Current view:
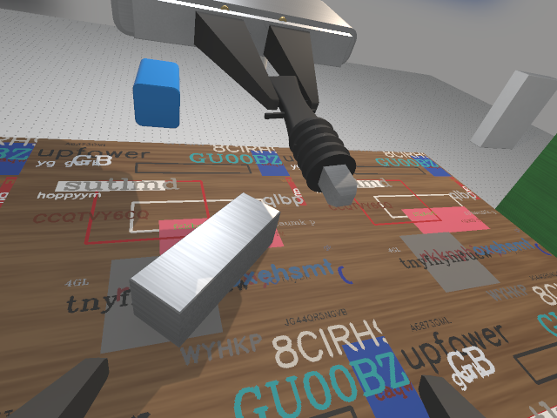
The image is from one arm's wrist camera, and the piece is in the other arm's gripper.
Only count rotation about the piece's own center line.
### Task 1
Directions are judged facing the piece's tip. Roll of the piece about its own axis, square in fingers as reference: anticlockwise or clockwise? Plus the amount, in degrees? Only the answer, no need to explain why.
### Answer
Anticlockwise, 8°

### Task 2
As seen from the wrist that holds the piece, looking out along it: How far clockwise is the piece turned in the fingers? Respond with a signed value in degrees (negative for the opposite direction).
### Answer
8
